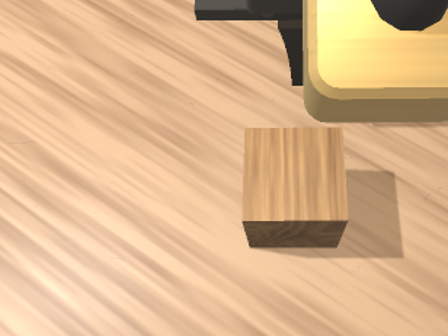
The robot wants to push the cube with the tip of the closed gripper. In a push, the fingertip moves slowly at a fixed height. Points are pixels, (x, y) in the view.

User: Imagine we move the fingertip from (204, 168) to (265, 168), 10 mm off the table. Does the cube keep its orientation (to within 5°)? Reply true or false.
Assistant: false

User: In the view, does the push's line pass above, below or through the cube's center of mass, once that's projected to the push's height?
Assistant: Above it

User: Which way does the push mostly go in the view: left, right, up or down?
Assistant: right
